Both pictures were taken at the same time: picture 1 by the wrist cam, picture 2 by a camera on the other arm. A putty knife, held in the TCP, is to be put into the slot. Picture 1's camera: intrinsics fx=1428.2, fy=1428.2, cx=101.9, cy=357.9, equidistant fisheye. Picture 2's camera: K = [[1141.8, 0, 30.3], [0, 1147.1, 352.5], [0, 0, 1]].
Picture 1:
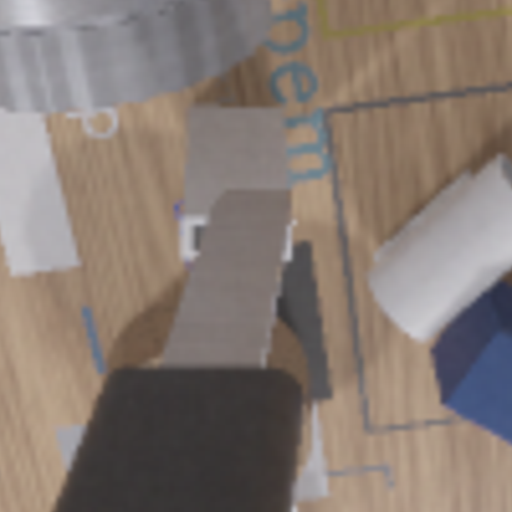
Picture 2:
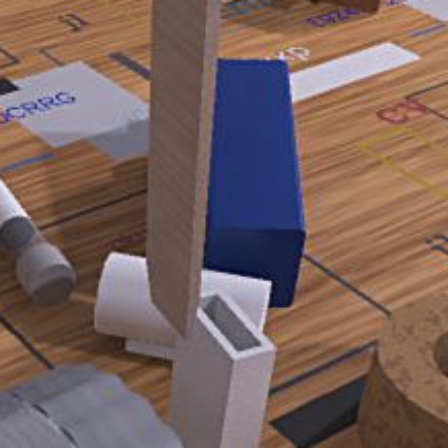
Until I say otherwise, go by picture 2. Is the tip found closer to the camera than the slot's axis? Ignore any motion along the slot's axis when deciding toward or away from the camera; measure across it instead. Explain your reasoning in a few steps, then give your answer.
Picture 2: tip at (170, 319), slot at (227, 322)
Picture 1: tip at (256, 193), slot at (237, 239)
Let g be the gap along the axis, d the offset away from picture 2's camera, and s the offset to the right in picture 2
s ≈ -8.6 mm
In picture 2 it looks -0.9 mm out along the axis: 0.8 g + 0.6 d + 0.02 s = -0.9
In picture 1 it looks 3.1 mm across the axis (right is positive): 0.8 d - 0.59 s = 3.1
Solving: g = 0.9 mm, d = -2.5 mm
Answer: yes

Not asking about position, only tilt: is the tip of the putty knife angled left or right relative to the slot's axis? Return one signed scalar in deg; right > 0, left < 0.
2

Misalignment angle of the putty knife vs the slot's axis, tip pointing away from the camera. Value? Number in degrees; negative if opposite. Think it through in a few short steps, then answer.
If it were straight, the putty knife would be seen about 53° from end-on
It's seen about 44° from end-on
Its rear end leans 53 - 44 = 9° closer to the camera, so its tip points farther from the camera
Answer: 9

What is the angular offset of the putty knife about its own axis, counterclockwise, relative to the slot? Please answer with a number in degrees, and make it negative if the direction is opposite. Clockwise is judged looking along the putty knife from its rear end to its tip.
6

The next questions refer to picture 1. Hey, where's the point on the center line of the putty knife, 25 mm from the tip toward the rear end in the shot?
(240, 257)

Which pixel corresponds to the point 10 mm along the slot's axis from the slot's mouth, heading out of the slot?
(237, 272)

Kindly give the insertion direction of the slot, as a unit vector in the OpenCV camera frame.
[0.07, -0.56, 0.83]

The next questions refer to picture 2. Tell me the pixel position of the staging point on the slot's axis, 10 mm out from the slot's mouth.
(235, 268)

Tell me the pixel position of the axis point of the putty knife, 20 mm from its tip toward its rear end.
(175, 220)

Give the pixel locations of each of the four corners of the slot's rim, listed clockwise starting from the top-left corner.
(192, 299), (217, 293), (263, 345), (237, 352)

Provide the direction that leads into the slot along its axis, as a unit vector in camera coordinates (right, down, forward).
[-0.01, 0.77, 0.63]

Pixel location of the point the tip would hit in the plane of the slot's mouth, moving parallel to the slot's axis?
(169, 325)

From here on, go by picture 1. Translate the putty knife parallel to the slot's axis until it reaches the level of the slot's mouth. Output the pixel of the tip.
(256, 189)

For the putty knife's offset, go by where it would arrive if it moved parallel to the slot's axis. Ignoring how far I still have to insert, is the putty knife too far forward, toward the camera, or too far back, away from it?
It's too far forward.

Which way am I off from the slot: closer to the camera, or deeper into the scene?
Closer to the camera.

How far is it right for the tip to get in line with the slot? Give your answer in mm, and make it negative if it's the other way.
-3.2

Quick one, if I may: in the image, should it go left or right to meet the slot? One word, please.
left
